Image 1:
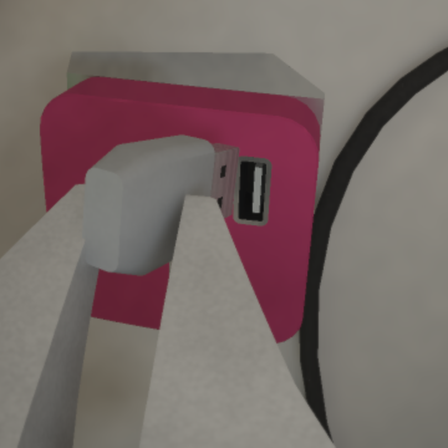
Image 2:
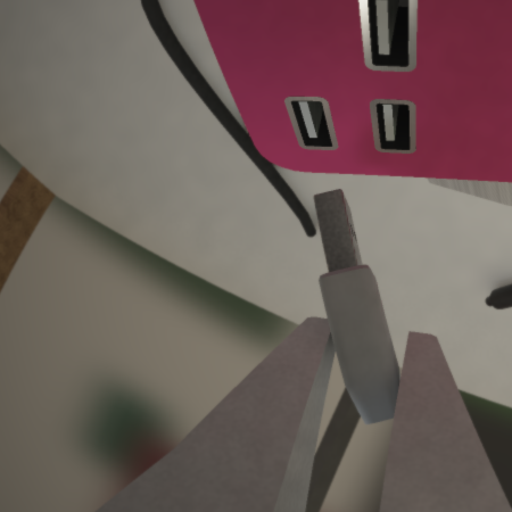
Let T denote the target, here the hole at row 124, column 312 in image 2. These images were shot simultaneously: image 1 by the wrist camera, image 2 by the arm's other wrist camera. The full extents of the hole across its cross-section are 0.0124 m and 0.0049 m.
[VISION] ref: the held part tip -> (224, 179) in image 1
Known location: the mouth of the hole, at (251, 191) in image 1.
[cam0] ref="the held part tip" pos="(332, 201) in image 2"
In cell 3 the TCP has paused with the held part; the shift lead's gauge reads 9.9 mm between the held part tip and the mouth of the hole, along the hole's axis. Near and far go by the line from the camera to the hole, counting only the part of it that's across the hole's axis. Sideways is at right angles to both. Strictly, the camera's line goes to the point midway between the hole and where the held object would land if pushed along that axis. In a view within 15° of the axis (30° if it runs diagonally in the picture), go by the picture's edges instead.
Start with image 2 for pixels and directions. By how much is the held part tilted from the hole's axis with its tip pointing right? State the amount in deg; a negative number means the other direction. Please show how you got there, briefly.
Tip at (332, 201)
30 mm back along its center line: (378, 390)
If it were straight, that would be at (313, 395)
The difference has a component of 67.6 px right
At about 6.79 px/mm, that's 67.6 / 6.79 = 10.0 mm
Its tail end leans asin(10.0 / 30) = 19° that way, so its tip points left
Answer: -19
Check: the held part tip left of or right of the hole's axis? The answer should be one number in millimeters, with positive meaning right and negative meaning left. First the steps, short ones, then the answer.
Tip at (332, 201), hole at (312, 124)
Gap along the axis ≈ 9.9 mm
Pushed straight in, it lands at (341, 148)
Its miss has a component of 32.4 px right
Scale that way ≈ 6.05 px/mm
Offset = 32.4 / 6.05 = 5.4 mm
Answer: +5.4
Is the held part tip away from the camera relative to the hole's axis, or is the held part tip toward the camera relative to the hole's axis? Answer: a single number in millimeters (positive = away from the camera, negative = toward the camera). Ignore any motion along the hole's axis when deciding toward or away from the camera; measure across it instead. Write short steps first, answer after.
Image 2: tip at (332, 201), hole at (312, 124)
Image 1: tip at (224, 179), hole at (251, 191)
Let g be the gap along the axis, d the offset away from image 2's camera, and s the offset to the right in image 2
s ≈ 5.4 mm
In image 2 it looks 11.2 mm out along the axis: 0.83 g + 0.55 d - 0.02 s = 11.2
In image 1 it looks -0.6 mm out along the axis: 0.44 g - 0.9 d - 0.04 s = -0.6
Solving: g = 10.1 mm, d = 5.4 mm
Answer: +5.4
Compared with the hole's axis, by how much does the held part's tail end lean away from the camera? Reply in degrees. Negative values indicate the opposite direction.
+8
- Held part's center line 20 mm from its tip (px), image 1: (161, 200)
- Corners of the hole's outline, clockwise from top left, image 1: (240, 160), (266, 163), (262, 221), (237, 218)
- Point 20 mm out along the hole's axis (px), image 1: (235, 244)
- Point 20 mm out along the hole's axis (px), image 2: (290, 243)
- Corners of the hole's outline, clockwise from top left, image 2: (290, 100), (321, 100), (333, 146), (305, 145)
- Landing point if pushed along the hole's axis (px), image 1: (233, 157)
